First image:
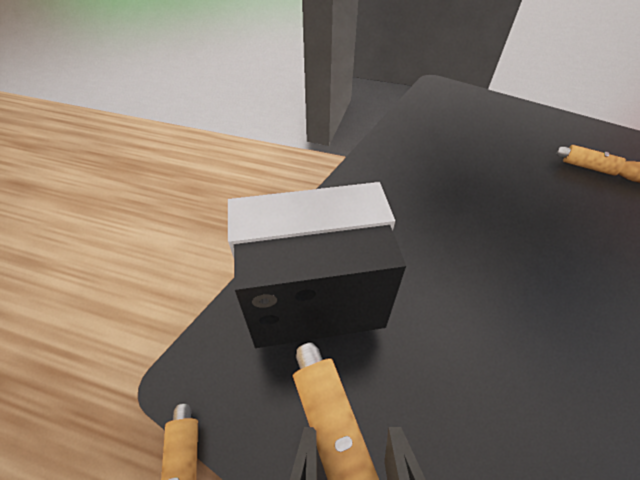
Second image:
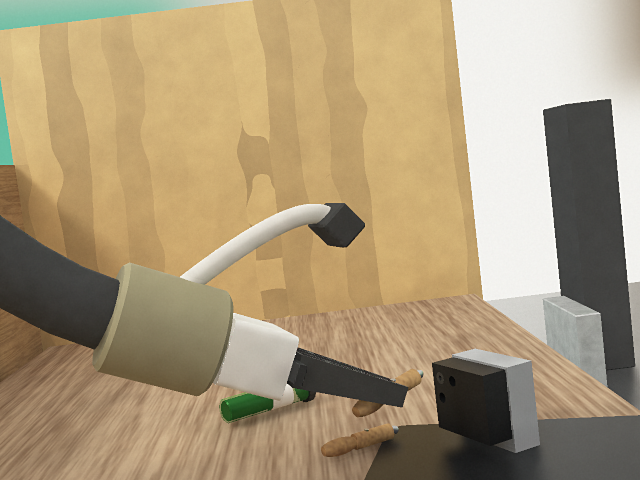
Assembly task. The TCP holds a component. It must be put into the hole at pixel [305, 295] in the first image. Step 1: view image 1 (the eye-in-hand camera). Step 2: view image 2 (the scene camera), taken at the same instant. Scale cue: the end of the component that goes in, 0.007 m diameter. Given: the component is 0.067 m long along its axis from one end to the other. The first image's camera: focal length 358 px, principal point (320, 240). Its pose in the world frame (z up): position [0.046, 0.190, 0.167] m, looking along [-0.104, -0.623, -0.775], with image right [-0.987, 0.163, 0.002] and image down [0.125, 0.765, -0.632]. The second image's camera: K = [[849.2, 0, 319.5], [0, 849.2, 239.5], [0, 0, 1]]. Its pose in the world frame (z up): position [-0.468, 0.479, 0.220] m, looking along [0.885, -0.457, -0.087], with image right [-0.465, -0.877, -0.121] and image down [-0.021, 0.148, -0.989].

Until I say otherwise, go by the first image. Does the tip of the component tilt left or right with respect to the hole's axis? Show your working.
Tip at (304, 346)
30 mm back along its center line: (343, 453)
If it were straight, that would be at (321, 459)
The difference has a component of 23.5 px right
At about 3.86 px/mm, that's 23.5 / 3.86 = 6.1 mm
Its rear end leans asin(6.1 / 30) = 12° that way, so its tip points left
So: left

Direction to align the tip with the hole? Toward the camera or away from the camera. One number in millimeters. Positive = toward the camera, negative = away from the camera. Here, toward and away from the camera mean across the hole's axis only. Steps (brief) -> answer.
The first image: tip at (304, 346), hole at (305, 295)
The second image: tip at (421, 373), hole at (452, 381)
Let g be the gap along the axis, d the offset away from the first image's camera, and s the offset to the right in the first image
s ≈ -2.8 mm
In the first image it looks 15.3 mm out along the axis: 0.86 g + 0.51 d + 0.01 s = 15.3
In the second image it looks -11.8 mm across the axis (down is positive): 0.96 d + 0.28 s = -11.8
Solving: g = 24.6 mm, d = -11.5 mm
So: -11.5

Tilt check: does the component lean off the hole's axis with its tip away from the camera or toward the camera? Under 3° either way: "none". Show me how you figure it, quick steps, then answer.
If it were straight, the component would be seen about 67° from end-on
It's seen about 77° from end-on
Its rear end leans 77 - 67 = 10° away from the camera, so its tip points toward the camera
So: toward

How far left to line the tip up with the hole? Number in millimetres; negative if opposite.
-2.8

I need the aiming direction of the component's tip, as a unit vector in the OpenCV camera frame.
[-0.36, -0.81, 0.46]

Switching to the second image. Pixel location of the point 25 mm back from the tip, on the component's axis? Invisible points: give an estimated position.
(397, 386)

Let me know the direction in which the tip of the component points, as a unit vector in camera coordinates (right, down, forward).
[0.73, -0.30, 0.61]

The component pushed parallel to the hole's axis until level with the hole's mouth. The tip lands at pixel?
(448, 365)

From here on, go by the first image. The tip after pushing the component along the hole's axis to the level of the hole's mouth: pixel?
(295, 279)

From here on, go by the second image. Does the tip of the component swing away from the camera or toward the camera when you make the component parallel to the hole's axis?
toward

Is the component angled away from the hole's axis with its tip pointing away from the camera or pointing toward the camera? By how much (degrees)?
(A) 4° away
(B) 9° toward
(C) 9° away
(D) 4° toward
C
